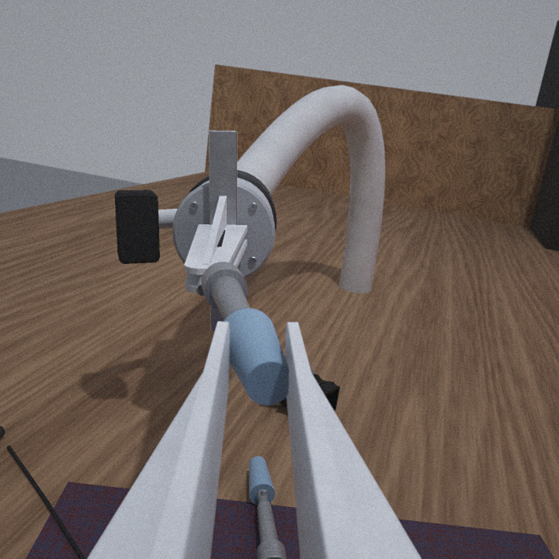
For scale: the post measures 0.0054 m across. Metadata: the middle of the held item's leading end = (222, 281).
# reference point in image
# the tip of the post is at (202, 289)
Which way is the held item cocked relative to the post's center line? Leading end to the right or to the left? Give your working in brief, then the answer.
Leading end at (222, 281)
50 mm back along its center line: (243, 327)
If it were straight, that would be at (211, 322)
The difference has a component of 31.8 px to the right
At about 3.49 px/mm, that's 31.8 / 3.49 = 9.1 mm
Its rear end leans asin(9.1 / 50) = 10° that way, so its leading end points to the left
Answer: left

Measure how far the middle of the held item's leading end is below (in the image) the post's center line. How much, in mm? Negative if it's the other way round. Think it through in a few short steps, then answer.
Leading end at (222, 281), post at (202, 289)
Gap along the axis ≈ 7.8 mm
Pushed straight on, it lands at (223, 276)
Its miss has a component of 12.5 px toward the top of the picture
Scale that way ≈ 2.53 px/mm
Offset = 12.5 / 2.53 = 4.9 mm
Answer: -4.9

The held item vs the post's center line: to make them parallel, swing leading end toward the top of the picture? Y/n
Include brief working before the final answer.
Leading end at (222, 281)
50 mm back along its center line: (243, 327)
If it were straight, that would be at (211, 322)
The difference has a component of 6.2 px toward the bottom of the picture
At about 3.32 px/mm, that's 6.2 / 3.32 = 1.9 mm
Its rear end leans asin(1.9 / 50) = 2° that way, so its leading end points toward the top of the picture
Answer: no
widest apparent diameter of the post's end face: 10 px
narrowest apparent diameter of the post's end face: 10 px
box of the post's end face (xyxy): [197, 284, 207, 294]
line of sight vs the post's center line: 15°
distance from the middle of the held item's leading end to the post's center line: 9.5 mm
